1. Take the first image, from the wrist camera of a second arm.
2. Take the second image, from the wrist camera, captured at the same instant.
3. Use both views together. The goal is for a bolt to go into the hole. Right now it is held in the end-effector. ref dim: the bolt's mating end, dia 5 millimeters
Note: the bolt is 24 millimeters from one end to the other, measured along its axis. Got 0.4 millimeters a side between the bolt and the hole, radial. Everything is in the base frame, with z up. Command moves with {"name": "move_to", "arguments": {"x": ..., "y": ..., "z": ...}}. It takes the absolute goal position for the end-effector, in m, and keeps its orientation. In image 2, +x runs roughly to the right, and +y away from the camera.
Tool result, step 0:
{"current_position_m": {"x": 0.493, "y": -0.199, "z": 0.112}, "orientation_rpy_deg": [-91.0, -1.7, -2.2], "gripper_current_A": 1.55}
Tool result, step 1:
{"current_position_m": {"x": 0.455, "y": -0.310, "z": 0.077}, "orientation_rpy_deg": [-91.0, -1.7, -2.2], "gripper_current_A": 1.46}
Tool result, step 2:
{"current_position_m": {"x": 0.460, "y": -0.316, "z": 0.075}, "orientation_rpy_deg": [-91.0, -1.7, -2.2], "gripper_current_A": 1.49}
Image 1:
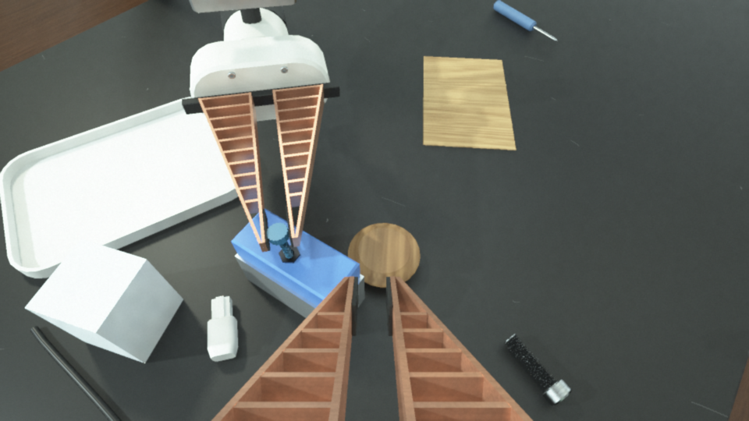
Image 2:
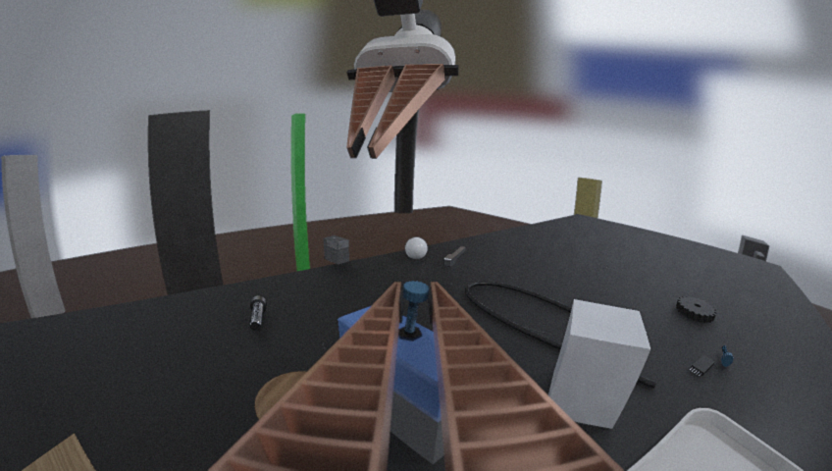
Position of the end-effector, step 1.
{"x": 0.455, "y": -0.310, "z": 0.077}
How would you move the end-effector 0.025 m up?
{"name": "move_to", "arguments": {"x": 0.460, "y": -0.316, "z": 0.100}}
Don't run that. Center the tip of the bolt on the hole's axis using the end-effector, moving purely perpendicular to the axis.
{"name": "move_to", "arguments": {"x": 0.460, "y": -0.317, "z": 0.075}}
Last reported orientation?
[-91.0, -1.7, -2.2]
